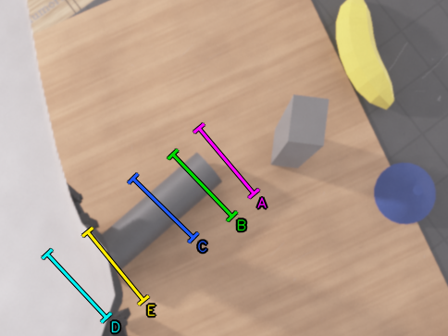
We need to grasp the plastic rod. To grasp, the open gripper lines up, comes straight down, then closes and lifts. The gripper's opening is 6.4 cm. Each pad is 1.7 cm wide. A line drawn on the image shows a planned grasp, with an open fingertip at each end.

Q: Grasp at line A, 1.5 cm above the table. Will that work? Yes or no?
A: No
